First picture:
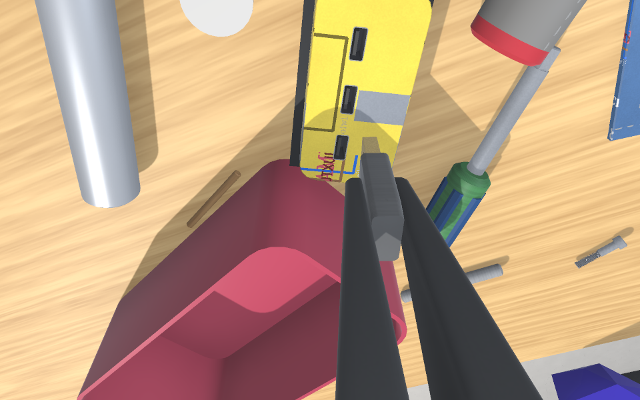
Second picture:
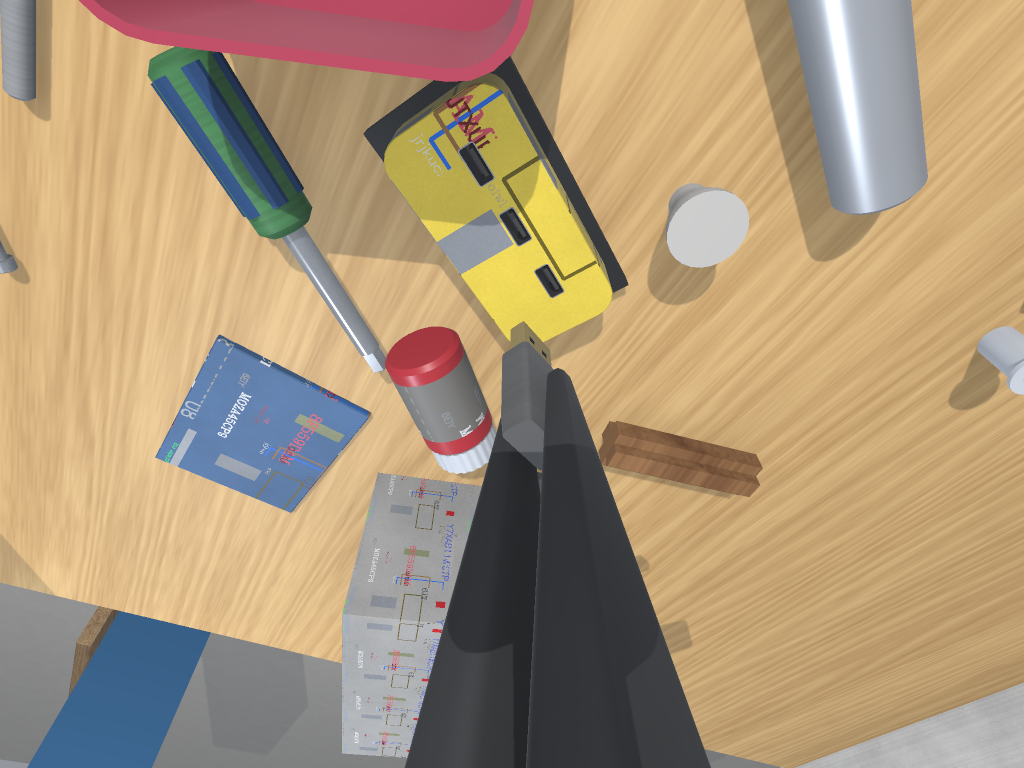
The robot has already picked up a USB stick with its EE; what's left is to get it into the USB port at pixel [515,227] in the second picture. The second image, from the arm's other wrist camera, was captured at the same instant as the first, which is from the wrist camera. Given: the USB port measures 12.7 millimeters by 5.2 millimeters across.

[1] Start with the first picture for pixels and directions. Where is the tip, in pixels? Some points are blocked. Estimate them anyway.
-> [368, 153]
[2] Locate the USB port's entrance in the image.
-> [348, 100]
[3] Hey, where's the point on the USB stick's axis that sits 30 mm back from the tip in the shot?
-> [380, 213]
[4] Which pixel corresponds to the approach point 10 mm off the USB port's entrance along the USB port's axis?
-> [350, 110]
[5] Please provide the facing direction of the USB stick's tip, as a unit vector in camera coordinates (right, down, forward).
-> [-0.02, -0.61, 0.80]
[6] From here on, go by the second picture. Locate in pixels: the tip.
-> [530, 339]
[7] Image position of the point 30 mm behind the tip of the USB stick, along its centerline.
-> [534, 414]
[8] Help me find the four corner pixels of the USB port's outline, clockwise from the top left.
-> [499, 215], [512, 207], [531, 238], [518, 246]
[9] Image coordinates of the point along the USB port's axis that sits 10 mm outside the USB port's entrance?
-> [515, 239]
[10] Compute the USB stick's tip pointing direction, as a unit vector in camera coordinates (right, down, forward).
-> [0.00, -0.63, 0.77]
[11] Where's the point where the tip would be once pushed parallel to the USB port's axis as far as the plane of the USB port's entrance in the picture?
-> [525, 248]
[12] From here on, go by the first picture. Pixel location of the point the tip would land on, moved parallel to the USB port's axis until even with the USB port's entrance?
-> [353, 81]
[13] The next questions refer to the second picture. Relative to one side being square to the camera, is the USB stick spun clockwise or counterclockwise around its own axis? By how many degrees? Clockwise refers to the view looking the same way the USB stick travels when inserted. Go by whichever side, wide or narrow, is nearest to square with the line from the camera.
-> Counterclockwise, 34 deg
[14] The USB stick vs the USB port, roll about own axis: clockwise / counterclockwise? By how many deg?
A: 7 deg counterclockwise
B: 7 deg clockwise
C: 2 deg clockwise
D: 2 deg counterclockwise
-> A
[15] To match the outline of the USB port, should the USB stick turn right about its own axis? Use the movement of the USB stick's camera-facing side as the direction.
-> Yes
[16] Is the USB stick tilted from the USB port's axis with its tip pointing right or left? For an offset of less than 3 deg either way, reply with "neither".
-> neither
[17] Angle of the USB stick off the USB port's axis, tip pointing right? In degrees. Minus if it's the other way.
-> 0
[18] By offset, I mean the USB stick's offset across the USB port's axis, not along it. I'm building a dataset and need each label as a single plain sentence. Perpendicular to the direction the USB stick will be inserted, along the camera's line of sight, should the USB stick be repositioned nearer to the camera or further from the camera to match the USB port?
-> It should be repositioned nearer to the camera.
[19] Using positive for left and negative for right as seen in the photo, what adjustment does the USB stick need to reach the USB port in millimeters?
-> +3.3 mm
